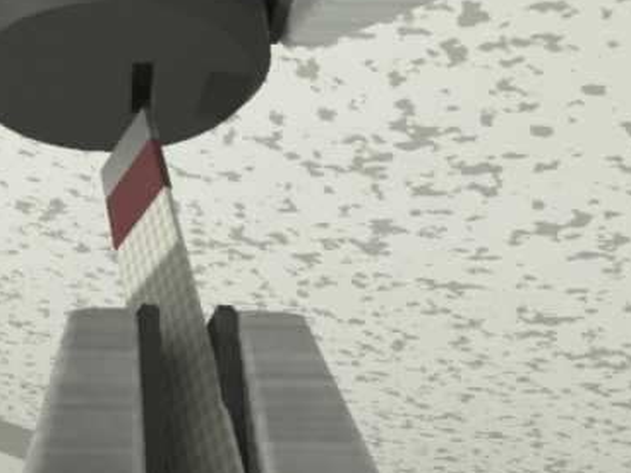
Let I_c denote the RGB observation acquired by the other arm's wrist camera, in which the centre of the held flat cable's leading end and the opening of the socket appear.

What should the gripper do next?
Swing the held flat cable's tail end 9° left and 15° away from the camera, pivoting on its leading end. Turn it 28° counterclockwise, as seen from its tail end. Move the held flat cable 1.9 mm right and 3.3 mm away from the camera. Then push it straight in.

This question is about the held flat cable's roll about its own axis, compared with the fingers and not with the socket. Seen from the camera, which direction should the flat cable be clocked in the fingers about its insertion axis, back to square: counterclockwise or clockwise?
counterclockwise

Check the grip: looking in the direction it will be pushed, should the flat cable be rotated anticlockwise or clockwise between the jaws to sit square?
It should be rotated anticlockwise between the jaws.

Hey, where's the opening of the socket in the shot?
[142, 91]

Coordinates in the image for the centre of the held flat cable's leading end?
[125, 140]

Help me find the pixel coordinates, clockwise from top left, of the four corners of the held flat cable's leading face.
[143, 107], [152, 109], [108, 172], [99, 170]

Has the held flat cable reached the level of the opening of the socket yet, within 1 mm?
No

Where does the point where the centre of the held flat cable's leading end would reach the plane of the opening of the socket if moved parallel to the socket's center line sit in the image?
[124, 75]

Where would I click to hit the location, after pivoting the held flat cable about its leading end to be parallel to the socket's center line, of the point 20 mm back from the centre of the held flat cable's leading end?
[127, 345]

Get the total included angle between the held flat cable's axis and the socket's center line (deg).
17
